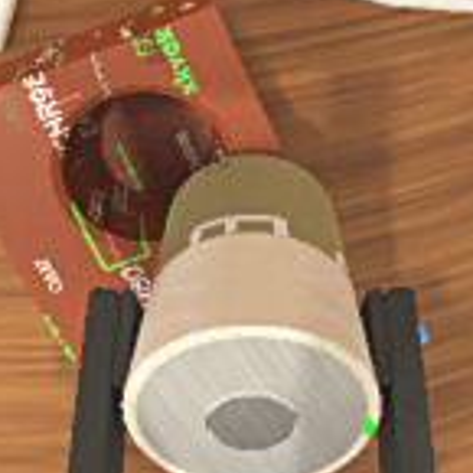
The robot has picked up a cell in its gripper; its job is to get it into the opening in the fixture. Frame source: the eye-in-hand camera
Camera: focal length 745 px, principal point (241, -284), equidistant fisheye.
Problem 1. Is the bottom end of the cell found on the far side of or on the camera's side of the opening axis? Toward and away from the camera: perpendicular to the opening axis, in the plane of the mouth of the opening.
Far side
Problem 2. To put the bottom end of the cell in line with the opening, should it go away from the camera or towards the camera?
Towards
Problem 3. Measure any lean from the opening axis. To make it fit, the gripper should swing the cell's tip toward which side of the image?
Left
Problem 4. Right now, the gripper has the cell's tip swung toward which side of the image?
Right
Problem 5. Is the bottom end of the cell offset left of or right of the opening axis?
Right
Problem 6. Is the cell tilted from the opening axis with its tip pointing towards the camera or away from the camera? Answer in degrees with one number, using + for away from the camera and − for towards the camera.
-2.8
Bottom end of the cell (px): (252, 225)
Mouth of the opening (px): (145, 172)
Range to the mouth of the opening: 16.0 cm
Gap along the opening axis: 5.0 mm
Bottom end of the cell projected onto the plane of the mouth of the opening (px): (248, 216)
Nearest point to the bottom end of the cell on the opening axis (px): (145, 180)
